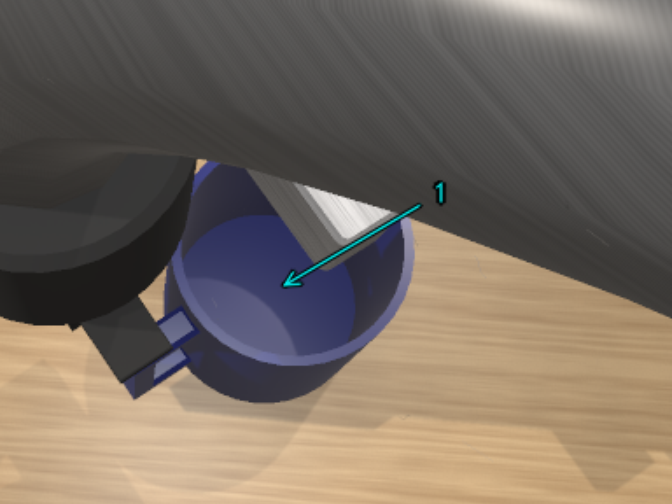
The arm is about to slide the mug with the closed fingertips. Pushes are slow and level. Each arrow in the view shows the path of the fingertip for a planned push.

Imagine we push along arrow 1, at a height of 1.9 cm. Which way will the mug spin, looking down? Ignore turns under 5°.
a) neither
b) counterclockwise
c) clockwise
a
